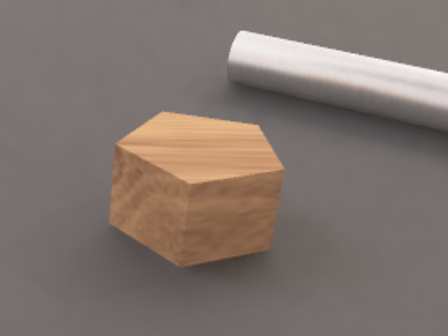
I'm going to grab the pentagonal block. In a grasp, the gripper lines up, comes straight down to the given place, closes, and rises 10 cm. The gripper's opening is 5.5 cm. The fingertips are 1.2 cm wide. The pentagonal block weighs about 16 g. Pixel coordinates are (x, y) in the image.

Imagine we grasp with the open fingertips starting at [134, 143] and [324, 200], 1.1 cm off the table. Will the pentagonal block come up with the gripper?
Yes
